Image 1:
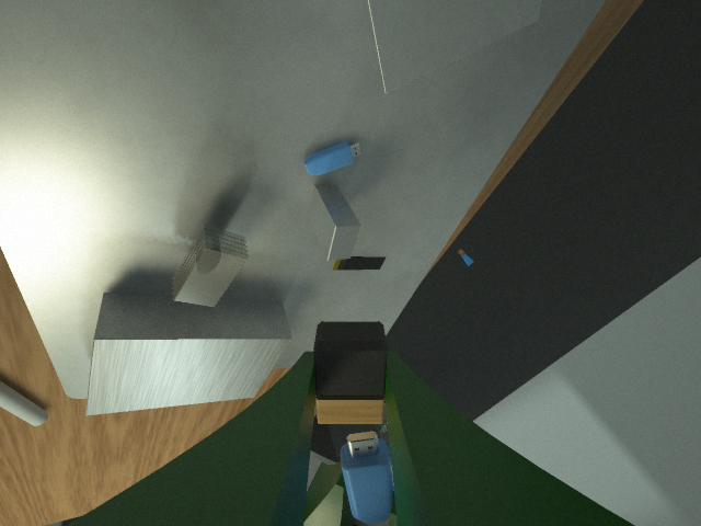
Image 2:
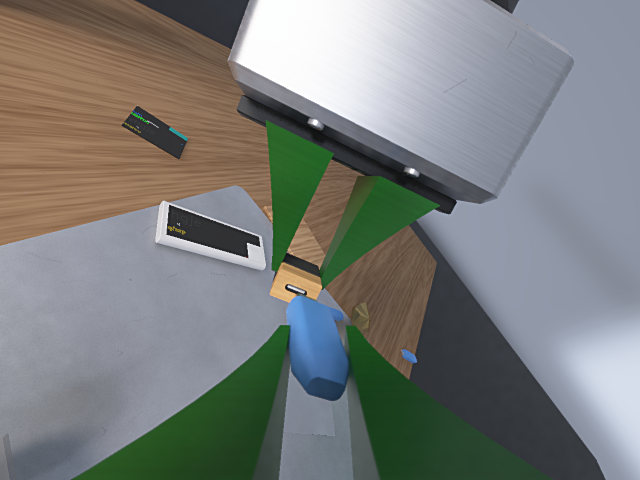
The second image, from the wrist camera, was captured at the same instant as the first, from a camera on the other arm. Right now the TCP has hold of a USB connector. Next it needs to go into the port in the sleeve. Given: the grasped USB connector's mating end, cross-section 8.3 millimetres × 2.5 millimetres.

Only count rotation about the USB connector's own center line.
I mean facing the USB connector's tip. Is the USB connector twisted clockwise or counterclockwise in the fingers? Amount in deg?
Counterclockwise, 27°
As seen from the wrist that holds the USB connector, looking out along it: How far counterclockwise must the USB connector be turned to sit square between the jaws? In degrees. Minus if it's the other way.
27
